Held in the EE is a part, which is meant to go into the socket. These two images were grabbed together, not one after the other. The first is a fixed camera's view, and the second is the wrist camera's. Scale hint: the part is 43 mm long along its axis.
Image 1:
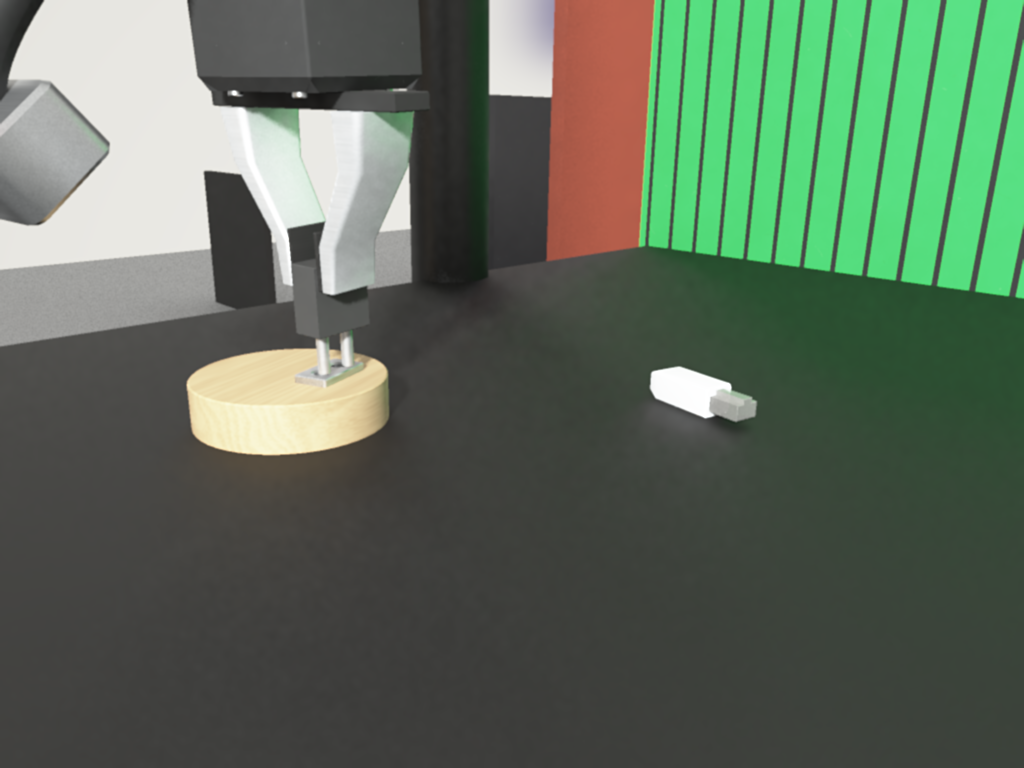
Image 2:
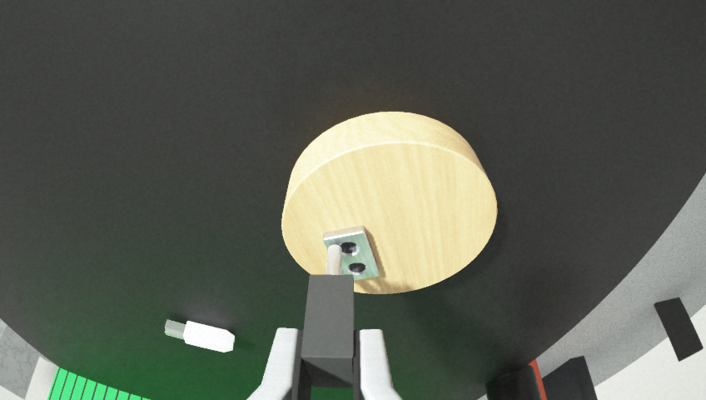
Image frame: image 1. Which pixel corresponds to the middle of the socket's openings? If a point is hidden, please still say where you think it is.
[329, 368]
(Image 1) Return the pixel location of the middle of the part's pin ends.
[336, 368]
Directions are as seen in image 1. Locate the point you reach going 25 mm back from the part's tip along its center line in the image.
[332, 306]
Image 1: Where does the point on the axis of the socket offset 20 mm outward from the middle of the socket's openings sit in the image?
[327, 319]
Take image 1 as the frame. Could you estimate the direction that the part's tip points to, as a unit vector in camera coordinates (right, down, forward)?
[0.00, 0.94, 0.35]
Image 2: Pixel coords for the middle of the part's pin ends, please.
[335, 260]
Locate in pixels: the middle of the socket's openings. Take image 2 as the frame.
[353, 259]
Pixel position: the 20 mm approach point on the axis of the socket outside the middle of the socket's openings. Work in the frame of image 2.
[353, 307]
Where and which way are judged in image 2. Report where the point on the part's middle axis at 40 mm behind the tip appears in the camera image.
[330, 366]
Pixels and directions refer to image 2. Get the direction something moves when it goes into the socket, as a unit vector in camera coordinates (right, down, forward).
[-0.01, -0.66, 0.75]
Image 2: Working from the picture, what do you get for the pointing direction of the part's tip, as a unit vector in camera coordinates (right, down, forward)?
[0.00, -0.63, 0.78]
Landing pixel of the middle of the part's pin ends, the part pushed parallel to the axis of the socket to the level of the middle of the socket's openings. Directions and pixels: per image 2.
[336, 257]
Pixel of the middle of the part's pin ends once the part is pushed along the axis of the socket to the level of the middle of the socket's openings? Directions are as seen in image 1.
[336, 372]
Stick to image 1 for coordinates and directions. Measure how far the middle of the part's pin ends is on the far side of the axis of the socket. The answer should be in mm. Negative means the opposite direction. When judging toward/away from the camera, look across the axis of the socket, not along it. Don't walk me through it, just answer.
-5.8
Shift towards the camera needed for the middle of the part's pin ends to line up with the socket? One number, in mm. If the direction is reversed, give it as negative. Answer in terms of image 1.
-5.8
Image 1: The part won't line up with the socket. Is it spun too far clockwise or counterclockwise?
It's spun 14° too far clockwise.
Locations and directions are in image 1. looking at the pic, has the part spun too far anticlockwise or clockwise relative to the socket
clockwise
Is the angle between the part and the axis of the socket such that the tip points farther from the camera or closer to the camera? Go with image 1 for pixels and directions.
Farther
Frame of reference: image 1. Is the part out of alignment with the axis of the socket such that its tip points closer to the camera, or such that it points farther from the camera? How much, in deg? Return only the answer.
Farther, 2°
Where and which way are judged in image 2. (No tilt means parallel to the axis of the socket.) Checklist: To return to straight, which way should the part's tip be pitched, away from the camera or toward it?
The tip should be pitched 2° toward the camera.
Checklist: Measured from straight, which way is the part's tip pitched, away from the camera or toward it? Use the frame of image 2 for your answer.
The tip is pitched 2° away from the camera.
